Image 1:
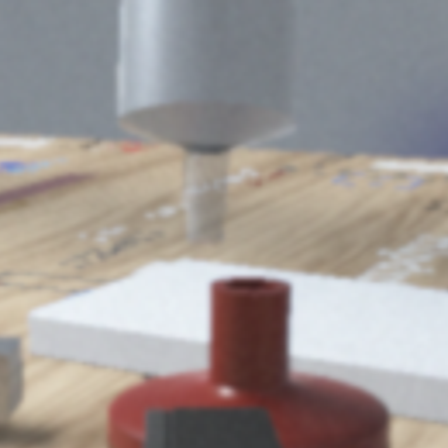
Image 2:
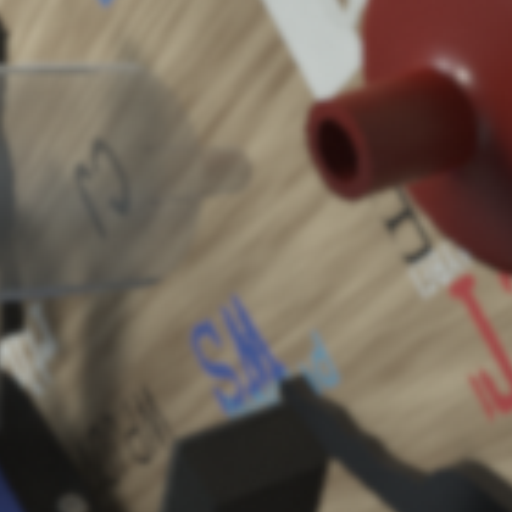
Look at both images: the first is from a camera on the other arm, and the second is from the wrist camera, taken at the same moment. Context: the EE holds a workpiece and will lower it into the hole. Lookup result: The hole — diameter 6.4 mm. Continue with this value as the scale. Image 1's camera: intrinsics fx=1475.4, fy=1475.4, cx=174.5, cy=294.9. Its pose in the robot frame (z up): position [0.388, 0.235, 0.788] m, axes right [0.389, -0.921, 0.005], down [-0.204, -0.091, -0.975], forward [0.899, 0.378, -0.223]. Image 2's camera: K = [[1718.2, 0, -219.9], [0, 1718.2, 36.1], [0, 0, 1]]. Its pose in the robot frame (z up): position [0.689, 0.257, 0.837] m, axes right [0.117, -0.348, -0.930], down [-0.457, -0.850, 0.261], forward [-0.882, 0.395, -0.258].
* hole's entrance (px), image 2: [337, 150]
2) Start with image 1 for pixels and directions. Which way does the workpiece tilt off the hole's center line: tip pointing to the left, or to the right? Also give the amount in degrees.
0°
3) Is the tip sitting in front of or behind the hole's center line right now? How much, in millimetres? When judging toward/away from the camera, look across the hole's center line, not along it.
in front, 5.6 mm
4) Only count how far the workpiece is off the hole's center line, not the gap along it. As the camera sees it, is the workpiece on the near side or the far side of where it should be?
the near side
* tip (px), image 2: [236, 170]
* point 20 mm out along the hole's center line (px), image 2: [148, 212]
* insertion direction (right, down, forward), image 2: [0.93, -0.26, 0.26]
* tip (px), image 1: [204, 241]
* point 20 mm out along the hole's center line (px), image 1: [253, 116]
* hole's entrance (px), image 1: [250, 284]
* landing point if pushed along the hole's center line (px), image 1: [204, 294]
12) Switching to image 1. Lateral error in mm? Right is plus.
-5.5 mm
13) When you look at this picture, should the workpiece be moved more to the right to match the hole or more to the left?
right
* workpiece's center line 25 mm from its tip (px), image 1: [209, 29]
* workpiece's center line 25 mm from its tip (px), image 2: [26, 180]
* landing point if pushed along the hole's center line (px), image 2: [292, 152]
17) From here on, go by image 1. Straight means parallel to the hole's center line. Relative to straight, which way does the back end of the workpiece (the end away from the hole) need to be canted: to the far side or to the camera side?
Camera side
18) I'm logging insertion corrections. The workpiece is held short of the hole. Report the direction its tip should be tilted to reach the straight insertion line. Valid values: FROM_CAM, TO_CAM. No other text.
FROM_CAM
